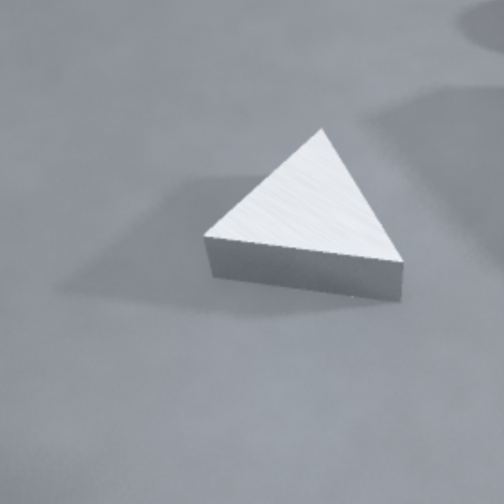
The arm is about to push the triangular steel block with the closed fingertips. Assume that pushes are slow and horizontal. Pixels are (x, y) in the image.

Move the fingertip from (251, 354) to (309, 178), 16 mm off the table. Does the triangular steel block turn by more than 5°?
Yes.
